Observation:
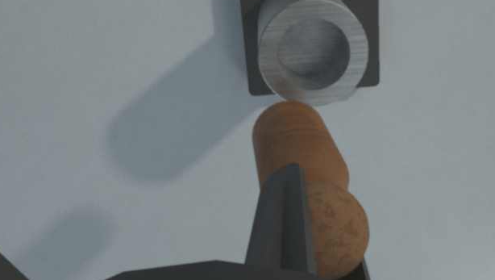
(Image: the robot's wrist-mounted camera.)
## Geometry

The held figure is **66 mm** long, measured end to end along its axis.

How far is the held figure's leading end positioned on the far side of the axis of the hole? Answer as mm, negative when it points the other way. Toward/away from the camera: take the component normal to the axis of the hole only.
18
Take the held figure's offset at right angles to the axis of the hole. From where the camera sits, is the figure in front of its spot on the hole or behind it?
behind
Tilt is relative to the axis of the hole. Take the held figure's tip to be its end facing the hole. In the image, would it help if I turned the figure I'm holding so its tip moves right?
Yes
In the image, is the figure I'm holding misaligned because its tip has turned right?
No
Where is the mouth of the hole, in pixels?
(313, 55)
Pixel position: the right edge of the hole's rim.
(349, 46)
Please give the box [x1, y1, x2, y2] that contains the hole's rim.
[276, 18, 350, 90]
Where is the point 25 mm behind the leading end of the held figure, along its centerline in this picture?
(300, 170)
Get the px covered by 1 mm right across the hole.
3.0
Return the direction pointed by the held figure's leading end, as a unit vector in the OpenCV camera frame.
[-0.11, -0.32, 0.94]
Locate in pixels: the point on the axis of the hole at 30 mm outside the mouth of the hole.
(323, 82)
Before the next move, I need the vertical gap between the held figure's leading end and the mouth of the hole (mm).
19 mm
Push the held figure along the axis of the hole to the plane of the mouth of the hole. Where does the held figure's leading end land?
(286, 113)
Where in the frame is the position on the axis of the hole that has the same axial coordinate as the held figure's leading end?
(319, 71)
